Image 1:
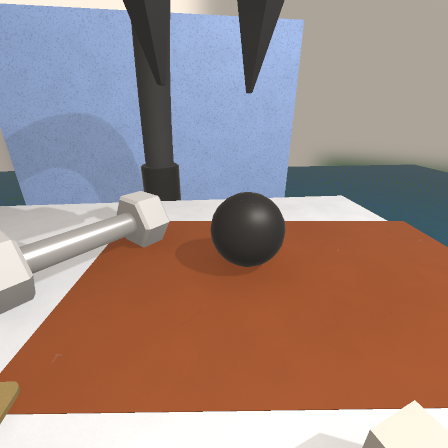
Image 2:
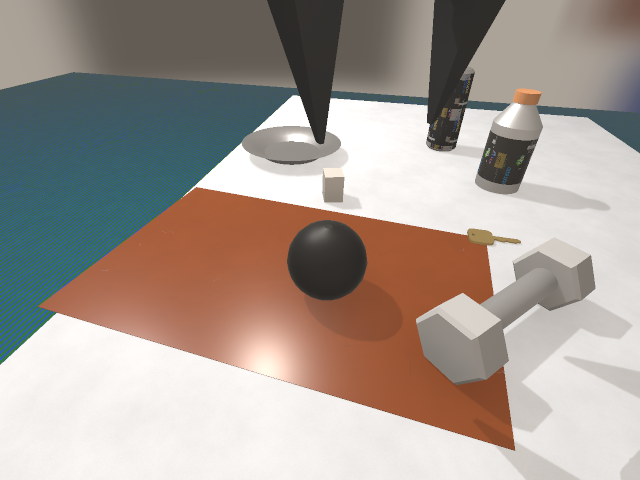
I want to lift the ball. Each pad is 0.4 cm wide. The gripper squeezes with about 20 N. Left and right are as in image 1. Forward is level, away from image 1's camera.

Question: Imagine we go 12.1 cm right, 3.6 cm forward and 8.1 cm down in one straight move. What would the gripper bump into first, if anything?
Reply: Nothing
